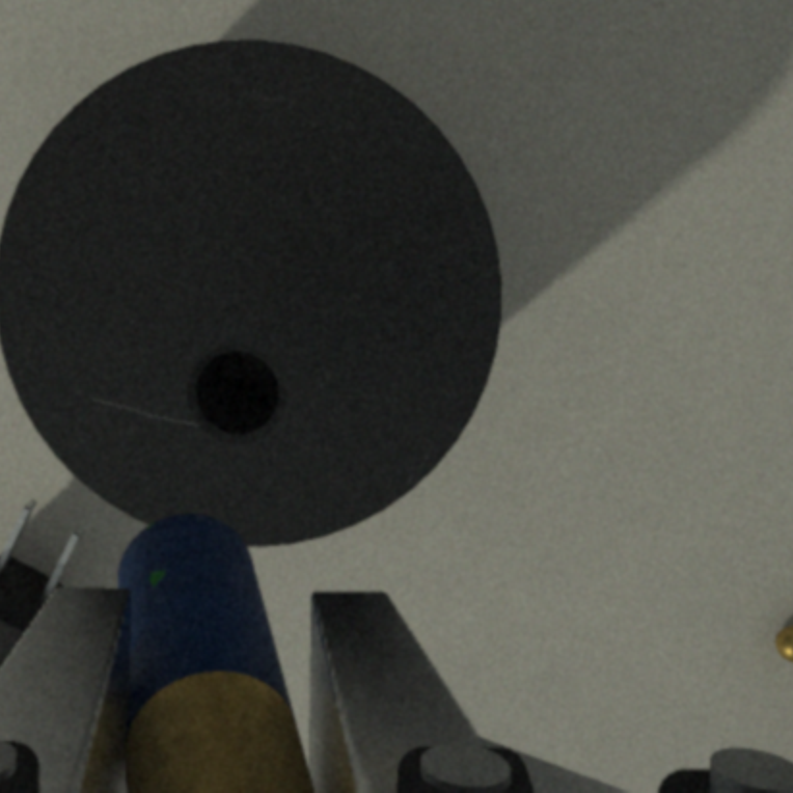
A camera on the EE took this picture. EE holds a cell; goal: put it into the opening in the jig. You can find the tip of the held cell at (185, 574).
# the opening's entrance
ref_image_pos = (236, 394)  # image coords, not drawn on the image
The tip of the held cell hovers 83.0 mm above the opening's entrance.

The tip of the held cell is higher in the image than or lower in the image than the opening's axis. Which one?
Lower
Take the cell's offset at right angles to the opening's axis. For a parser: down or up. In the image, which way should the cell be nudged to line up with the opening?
up
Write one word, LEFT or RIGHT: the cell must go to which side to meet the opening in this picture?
LEFT
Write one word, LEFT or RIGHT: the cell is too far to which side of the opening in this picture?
RIGHT
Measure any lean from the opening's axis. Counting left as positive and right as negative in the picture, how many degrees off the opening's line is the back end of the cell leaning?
-13°
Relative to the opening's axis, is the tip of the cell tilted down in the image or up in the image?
Up
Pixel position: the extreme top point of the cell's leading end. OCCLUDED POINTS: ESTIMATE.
(186, 511)
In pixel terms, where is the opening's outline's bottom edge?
(236, 436)
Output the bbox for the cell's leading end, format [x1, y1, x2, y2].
[117, 511, 252, 634]
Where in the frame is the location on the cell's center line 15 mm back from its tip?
(198, 660)
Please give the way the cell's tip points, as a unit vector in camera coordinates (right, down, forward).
[-0.12, -0.22, 0.97]
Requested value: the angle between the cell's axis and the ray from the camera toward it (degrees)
31 deg
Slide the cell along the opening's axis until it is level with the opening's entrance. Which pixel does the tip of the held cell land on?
(256, 400)
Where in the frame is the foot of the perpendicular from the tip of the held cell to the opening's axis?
(150, 563)
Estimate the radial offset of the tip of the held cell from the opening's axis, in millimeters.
3.8 mm
